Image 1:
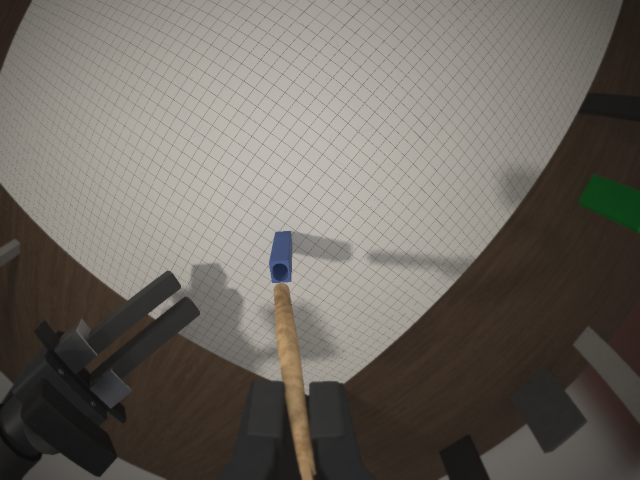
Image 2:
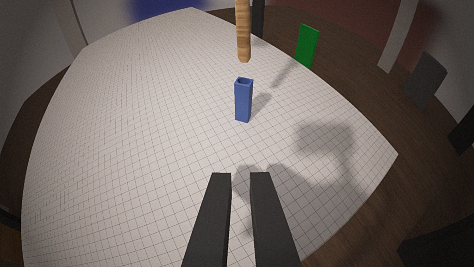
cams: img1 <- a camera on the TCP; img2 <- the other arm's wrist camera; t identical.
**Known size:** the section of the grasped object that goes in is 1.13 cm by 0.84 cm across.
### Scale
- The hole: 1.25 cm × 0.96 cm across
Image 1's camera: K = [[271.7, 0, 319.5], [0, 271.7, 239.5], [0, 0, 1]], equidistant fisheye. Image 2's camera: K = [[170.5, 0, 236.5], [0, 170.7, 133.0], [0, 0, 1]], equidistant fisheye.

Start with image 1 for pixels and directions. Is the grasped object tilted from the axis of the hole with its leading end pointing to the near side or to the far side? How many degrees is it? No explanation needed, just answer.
5.8 deg to the far side
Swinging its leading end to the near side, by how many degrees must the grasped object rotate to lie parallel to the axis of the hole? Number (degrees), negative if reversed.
5.8
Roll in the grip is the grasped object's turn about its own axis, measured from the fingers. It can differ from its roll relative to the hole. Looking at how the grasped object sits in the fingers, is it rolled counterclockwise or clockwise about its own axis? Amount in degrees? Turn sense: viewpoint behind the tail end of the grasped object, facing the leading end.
6.9 deg counterclockwise
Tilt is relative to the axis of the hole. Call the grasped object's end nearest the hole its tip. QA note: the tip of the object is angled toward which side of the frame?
Left
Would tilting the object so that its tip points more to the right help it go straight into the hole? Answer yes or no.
yes
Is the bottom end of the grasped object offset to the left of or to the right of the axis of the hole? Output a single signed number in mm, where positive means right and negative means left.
1.6
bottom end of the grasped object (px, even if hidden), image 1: (281, 288)
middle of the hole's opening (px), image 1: (280, 272)
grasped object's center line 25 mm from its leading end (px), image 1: (284, 313)
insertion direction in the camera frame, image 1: [-0.08, -0.39, 0.92]
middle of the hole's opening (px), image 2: (243, 81)
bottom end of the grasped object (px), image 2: (244, 61)
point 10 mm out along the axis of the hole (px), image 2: (244, 72)
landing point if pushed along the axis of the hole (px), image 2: (244, 79)
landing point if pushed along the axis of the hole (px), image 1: (283, 271)
